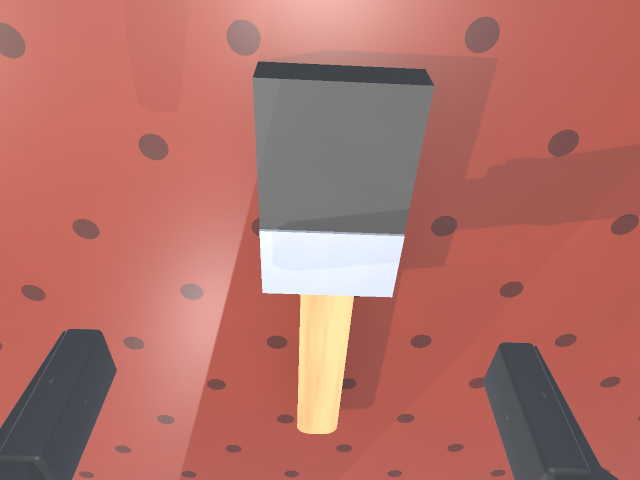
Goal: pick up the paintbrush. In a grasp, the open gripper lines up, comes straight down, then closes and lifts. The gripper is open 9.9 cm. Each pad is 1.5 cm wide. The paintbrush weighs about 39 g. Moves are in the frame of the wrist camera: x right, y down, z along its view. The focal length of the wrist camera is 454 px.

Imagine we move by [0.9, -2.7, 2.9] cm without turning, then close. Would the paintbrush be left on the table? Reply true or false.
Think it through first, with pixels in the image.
Open fingertips: [180, 246] and [485, 257]
Their height above the table: 0.7 cm
Way in: clear.
The fingers overlap it by 0.6 cm from their tips.
Width at the pads: 4.2 cm
Once gripped, the pads press on it head-on.
Weight: about 39 g
Center of mass: [327, 273], 1.0 cm horizontally from the middle of where it's gripped
The pads can hold that.
Answer: false

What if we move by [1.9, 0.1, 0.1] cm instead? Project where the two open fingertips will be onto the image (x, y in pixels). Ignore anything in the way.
[184, 352] and [559, 363]
